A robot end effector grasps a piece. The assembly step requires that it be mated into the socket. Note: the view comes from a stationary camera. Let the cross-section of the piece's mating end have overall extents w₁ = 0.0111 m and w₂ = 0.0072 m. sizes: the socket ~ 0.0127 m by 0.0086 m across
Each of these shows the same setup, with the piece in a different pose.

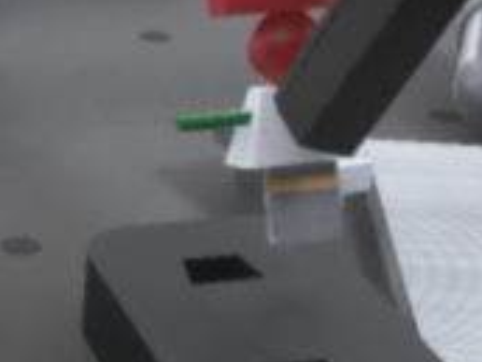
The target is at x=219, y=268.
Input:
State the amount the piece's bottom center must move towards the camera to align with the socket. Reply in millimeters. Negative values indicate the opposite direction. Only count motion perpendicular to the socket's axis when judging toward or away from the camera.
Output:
0

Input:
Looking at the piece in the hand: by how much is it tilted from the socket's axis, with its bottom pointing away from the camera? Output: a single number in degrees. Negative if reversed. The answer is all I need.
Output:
-19

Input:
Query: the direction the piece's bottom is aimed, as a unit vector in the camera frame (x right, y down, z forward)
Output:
[0.09, 0.99, 0.13]

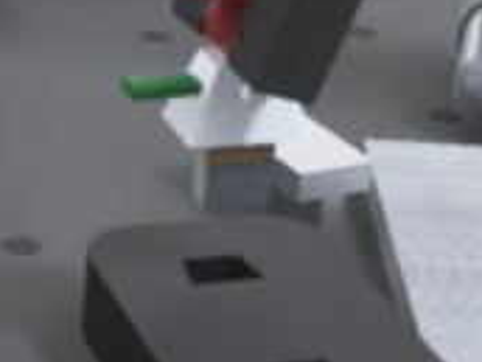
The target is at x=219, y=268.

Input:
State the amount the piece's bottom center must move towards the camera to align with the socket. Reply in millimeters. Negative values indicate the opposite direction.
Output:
0

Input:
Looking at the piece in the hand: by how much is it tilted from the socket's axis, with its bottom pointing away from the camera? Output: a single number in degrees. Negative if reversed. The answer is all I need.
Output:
0

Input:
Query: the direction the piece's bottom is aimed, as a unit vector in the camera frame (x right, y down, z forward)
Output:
[-0.05, 0.89, 0.46]

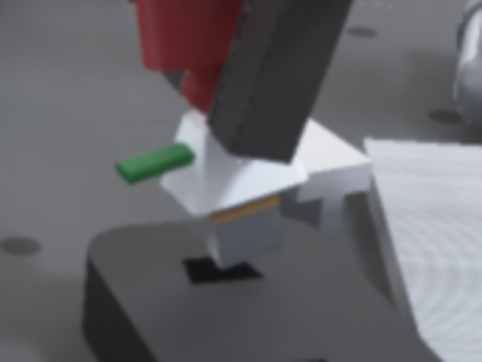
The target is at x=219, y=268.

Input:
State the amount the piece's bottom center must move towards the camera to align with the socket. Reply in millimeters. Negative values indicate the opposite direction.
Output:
1

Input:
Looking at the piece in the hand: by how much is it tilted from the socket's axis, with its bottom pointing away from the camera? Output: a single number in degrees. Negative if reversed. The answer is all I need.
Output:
5

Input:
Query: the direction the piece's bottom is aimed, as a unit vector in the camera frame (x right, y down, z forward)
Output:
[0.15, 0.85, 0.50]

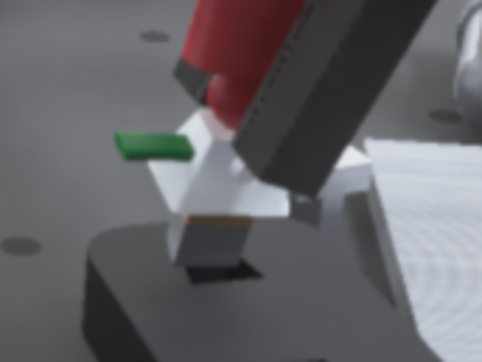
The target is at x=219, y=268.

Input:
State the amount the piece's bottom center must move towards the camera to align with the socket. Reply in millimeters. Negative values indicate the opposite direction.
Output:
-2

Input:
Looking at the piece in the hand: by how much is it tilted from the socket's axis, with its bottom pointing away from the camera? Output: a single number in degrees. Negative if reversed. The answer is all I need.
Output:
8

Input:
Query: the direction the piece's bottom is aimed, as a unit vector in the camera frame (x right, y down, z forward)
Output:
[-0.20, 0.79, 0.58]

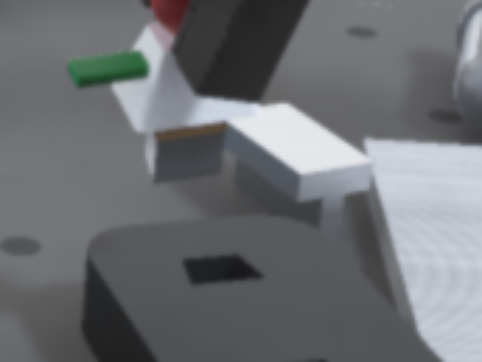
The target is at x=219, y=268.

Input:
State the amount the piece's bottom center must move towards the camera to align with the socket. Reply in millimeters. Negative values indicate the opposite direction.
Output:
-1

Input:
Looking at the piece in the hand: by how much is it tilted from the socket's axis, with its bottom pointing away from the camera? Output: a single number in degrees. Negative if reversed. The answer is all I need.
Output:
13

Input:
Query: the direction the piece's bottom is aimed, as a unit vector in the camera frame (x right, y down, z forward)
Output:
[-0.02, 0.77, 0.64]

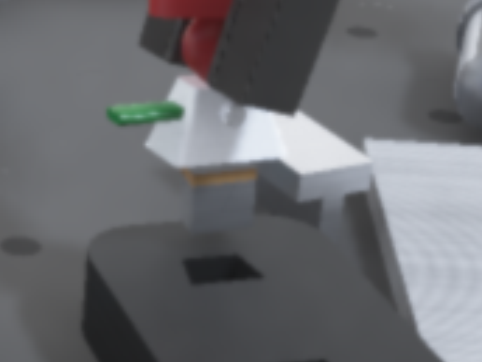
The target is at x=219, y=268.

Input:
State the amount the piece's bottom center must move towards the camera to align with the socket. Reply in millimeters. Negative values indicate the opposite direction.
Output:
10

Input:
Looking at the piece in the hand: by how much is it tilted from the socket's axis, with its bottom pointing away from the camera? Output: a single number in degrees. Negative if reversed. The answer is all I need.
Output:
-7

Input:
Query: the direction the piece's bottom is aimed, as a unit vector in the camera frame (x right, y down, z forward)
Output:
[-0.01, 0.94, 0.35]

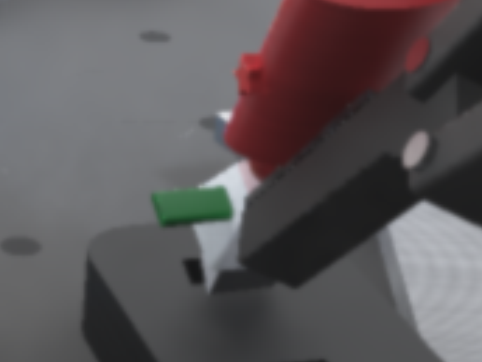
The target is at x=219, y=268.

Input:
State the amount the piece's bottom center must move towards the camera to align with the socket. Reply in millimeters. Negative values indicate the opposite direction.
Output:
-5

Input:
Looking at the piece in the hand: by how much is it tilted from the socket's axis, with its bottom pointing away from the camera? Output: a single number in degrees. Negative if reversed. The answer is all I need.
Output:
27

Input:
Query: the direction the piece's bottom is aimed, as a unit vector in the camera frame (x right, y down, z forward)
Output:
[-0.19, 0.55, 0.81]

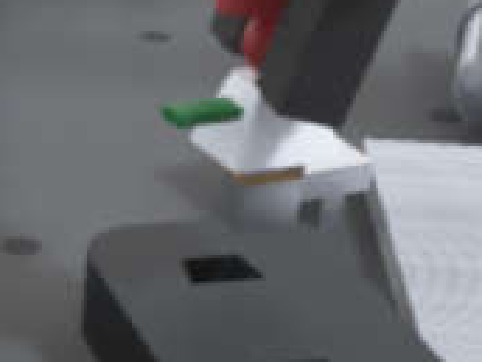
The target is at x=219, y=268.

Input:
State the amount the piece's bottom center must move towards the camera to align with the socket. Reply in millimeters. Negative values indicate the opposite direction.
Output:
-1

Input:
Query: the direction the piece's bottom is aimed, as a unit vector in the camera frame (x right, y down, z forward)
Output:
[-0.09, 0.88, 0.46]
